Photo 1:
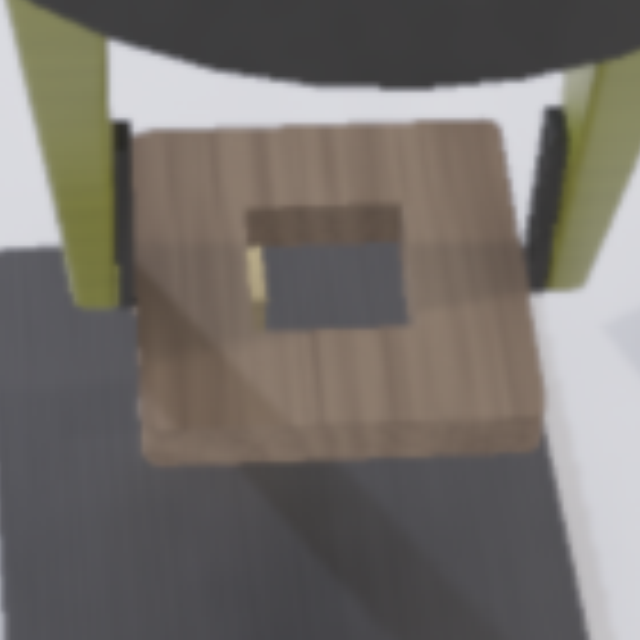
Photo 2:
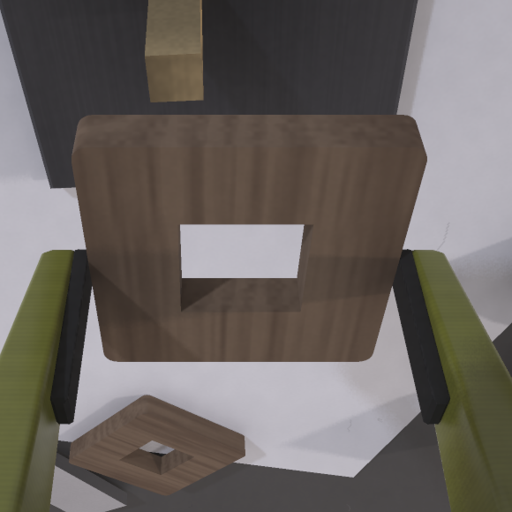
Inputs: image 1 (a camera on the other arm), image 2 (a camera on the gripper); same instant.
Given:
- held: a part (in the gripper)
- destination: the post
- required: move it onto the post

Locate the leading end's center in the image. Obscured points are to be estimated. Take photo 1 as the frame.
[327, 305]
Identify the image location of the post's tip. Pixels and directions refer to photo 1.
[230, 275]
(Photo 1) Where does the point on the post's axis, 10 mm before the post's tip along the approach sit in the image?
[233, 219]
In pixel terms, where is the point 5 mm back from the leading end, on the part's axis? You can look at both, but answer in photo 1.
[329, 274]
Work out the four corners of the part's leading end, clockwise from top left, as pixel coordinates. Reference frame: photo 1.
[129, 169], [495, 157], [542, 453], [142, 468]
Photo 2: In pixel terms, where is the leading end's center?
[241, 236]
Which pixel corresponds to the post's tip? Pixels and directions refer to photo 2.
[174, 78]
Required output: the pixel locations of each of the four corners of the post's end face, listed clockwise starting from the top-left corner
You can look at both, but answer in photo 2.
[144, 56], [200, 53], [203, 100], [150, 102]
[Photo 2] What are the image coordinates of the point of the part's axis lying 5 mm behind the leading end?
[242, 263]
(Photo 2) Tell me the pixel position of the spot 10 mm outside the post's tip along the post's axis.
[173, 127]
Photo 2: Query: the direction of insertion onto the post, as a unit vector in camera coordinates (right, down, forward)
[-0.01, -0.77, 0.64]
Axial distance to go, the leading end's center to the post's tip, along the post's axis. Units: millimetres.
14.3 mm
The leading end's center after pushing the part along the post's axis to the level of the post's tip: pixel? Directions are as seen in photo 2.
[237, 165]
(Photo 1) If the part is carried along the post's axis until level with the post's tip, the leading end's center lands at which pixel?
[319, 384]
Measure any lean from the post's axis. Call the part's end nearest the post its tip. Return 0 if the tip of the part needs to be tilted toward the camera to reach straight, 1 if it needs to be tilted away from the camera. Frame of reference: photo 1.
1
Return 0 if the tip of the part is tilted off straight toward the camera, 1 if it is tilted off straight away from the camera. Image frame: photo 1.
0
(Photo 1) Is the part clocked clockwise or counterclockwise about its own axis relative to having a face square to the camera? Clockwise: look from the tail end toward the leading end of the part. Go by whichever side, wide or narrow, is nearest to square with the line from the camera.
Counterclockwise
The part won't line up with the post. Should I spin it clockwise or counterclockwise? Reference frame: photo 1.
Spin it 3° counterclockwise.
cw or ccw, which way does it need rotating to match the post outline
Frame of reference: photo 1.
ccw
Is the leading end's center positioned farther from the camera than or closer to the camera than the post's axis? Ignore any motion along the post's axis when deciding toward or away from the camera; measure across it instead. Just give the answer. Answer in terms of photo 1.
Closer
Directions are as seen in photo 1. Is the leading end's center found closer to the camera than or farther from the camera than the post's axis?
Closer
